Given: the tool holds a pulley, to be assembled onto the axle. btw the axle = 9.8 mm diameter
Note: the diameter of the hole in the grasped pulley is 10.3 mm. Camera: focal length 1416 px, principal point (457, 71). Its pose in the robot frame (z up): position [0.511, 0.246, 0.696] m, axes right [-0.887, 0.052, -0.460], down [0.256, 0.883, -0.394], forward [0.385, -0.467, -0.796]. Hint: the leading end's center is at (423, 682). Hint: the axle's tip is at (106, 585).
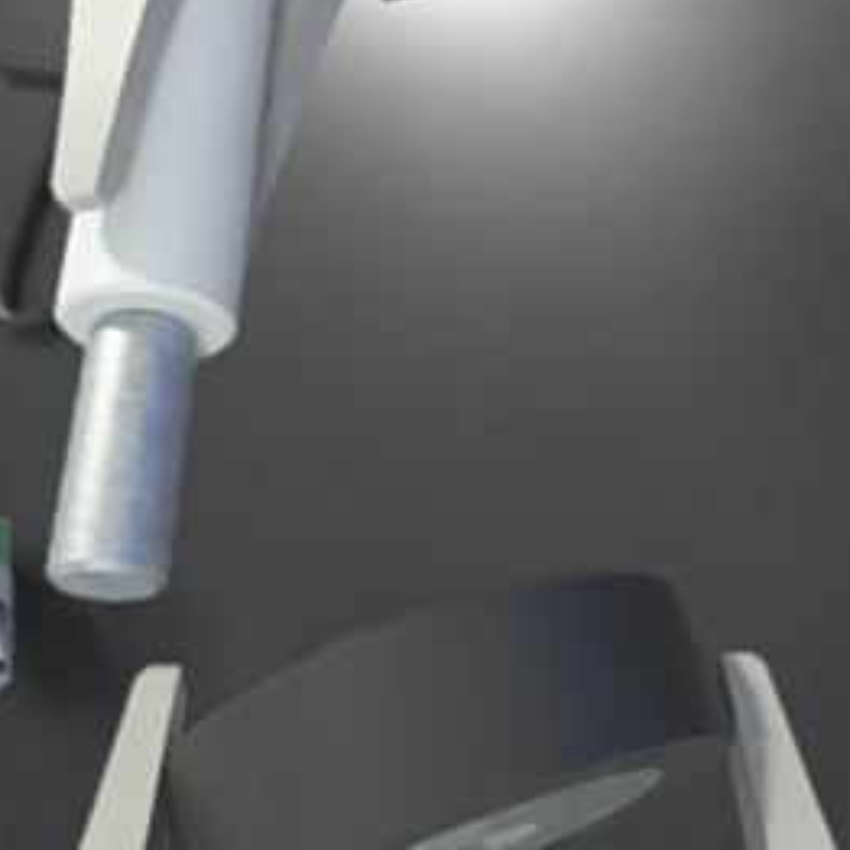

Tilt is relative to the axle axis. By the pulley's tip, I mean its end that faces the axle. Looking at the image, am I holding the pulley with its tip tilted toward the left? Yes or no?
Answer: Yes
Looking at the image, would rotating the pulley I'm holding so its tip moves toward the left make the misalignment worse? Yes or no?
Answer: Yes
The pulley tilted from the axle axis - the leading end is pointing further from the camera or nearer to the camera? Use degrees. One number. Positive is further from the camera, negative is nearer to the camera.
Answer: 3
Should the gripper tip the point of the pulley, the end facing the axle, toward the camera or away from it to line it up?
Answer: Toward the camera
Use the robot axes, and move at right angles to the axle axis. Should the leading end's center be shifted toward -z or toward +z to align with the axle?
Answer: +z
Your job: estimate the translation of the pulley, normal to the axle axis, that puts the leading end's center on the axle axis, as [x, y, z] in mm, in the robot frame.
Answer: [23.4, -1.8, 12.1]
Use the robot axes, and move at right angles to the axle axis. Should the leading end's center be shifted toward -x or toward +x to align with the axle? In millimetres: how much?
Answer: +x, 23.4 mm
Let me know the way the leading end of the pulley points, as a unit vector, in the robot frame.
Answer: [0.31, -0.95, 0.01]
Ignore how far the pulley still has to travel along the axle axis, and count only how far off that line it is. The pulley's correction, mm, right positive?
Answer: -26.2 mm
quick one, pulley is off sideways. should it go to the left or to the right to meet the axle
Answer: to the left
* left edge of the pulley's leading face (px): (157, 770)
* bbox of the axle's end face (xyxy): [53, 571, 157, 599]
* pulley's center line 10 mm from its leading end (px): (465, 815)
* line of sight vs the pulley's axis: 78 degrees
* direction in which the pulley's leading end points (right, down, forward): [-0.33, -0.77, 0.55]
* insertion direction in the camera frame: [0.01, -0.82, 0.58]
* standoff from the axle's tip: 7.1 mm
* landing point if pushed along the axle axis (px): (426, 590)
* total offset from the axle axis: 26.4 mm
